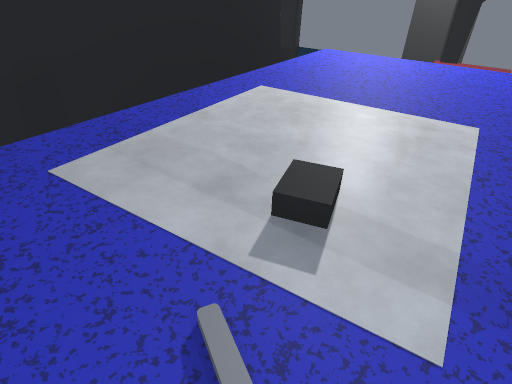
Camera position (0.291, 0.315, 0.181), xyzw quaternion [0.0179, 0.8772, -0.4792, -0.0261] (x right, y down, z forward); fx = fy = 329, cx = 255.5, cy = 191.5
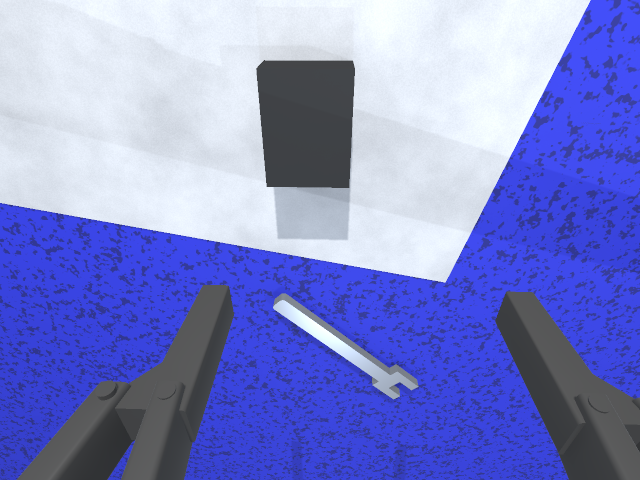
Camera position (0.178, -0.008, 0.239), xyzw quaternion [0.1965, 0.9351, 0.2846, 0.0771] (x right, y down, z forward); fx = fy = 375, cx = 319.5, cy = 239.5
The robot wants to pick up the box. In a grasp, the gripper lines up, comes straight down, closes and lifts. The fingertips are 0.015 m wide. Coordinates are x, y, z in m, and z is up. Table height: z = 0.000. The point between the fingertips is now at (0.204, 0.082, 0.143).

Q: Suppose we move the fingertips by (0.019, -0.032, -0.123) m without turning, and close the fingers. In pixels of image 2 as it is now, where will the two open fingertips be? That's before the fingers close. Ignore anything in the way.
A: (223, 129) and (381, 131)

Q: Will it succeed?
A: Yes
